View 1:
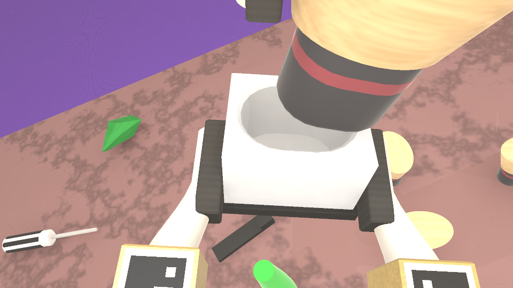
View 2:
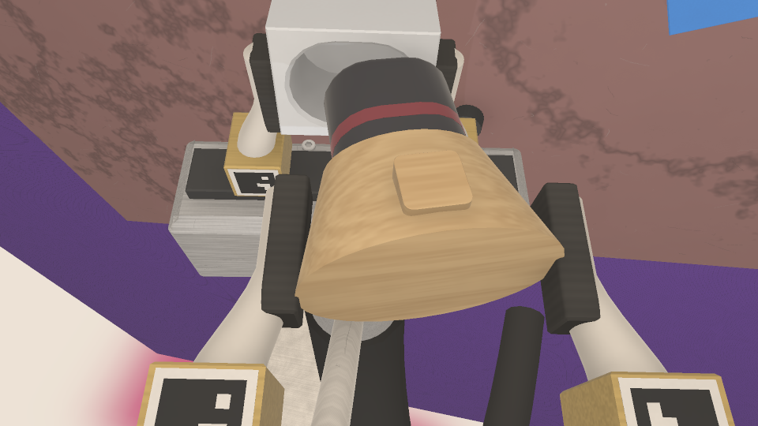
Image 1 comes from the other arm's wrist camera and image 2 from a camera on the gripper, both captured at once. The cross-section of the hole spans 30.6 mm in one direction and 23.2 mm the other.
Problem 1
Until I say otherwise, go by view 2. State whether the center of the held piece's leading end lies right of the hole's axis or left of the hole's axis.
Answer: right
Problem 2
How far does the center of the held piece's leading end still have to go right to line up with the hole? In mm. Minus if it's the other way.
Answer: -7.4
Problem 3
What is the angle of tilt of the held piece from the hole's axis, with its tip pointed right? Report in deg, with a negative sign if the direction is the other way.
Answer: -9
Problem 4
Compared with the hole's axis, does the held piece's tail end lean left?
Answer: no
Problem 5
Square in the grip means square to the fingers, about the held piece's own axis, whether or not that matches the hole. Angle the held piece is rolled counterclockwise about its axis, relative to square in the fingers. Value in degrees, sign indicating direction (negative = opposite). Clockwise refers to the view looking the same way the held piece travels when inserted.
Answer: 0
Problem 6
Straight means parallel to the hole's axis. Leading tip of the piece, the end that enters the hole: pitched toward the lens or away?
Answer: Toward the lens
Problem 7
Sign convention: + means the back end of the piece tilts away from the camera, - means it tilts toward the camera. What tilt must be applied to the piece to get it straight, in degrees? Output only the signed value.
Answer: -5
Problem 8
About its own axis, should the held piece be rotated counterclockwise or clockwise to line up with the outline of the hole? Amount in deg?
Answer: 0°
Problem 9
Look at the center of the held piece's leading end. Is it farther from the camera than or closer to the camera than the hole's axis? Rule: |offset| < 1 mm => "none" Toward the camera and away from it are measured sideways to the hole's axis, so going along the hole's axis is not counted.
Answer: closer
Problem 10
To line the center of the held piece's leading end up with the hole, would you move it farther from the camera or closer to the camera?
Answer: farther
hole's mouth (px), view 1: (298, 113)
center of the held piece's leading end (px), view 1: (328, 98)
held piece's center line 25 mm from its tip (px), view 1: (375, 17)
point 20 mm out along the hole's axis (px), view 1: (311, 51)
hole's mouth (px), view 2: (353, 89)
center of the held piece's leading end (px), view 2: (385, 94)
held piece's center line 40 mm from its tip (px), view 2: (422, 240)
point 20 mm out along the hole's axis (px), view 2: (351, 147)
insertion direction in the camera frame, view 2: [-0.01, -0.78, 0.63]
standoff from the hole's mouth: 4.3 mm
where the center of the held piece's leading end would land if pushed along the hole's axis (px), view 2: (384, 82)
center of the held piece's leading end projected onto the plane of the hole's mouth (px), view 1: (324, 109)
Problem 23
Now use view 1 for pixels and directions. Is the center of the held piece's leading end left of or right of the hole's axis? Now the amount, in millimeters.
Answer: right, 6.6 mm
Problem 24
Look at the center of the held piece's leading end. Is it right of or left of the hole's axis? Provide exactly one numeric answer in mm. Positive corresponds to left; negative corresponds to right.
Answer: -6.6
